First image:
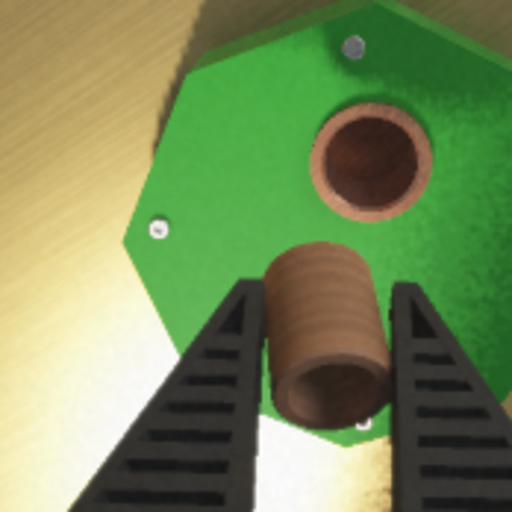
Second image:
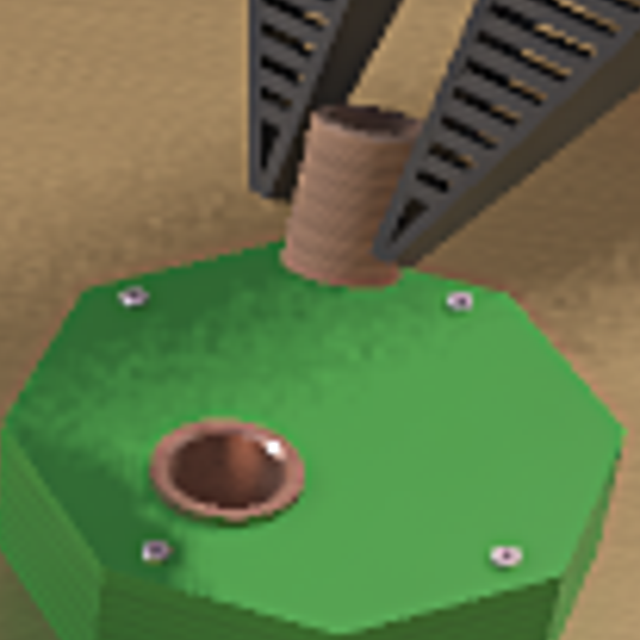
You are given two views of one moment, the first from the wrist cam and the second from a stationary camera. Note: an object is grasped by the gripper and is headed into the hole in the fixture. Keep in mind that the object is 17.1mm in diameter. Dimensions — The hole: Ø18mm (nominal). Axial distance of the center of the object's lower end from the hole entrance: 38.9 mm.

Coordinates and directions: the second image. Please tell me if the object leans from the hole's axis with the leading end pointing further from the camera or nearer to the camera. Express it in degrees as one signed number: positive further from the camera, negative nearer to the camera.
-19

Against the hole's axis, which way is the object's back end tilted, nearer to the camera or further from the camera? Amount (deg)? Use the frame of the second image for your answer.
further, 19 deg
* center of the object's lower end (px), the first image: (316, 284)
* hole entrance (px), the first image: (371, 164)
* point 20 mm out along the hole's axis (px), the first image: (375, 198)
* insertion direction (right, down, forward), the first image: [0.01, -0.44, 0.90]
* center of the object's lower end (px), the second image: (340, 268)
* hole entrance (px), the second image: (227, 467)
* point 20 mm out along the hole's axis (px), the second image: (241, 365)
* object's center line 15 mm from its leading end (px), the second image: (362, 169)
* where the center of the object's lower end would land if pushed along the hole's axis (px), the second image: (307, 473)
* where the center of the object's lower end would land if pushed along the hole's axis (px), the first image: (320, 201)

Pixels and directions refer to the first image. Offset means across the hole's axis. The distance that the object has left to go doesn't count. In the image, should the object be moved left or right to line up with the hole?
Right
